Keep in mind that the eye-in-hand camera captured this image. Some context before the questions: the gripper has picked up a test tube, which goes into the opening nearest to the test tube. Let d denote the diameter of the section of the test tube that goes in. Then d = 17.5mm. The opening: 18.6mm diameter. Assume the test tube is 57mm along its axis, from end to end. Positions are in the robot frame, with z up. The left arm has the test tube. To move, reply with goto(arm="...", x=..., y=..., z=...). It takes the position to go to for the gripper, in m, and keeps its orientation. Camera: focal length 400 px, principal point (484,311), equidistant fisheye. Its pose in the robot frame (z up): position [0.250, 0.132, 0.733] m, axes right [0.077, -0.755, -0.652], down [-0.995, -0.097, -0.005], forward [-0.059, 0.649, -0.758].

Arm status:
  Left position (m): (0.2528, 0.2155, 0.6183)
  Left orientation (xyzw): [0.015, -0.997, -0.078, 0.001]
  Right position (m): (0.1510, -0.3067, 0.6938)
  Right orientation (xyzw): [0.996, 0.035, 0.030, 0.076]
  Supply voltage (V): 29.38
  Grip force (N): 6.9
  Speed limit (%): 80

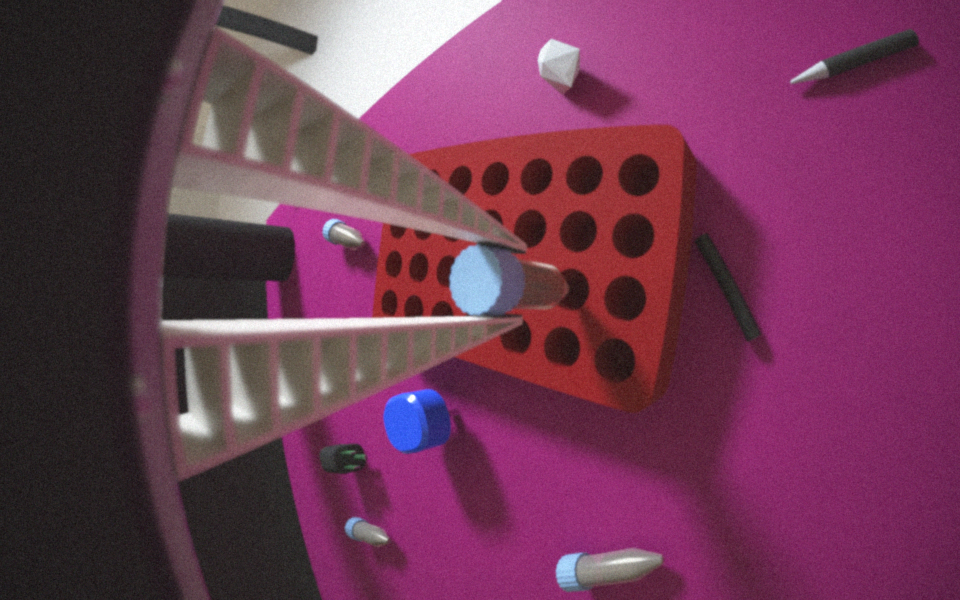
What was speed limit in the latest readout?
80%

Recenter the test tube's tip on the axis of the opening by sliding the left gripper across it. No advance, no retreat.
goto(arm="left", x=0.2528, y=0.2156, z=0.6183)

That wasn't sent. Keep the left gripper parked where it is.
goto(arm="left", x=0.2528, y=0.2155, z=0.6183)
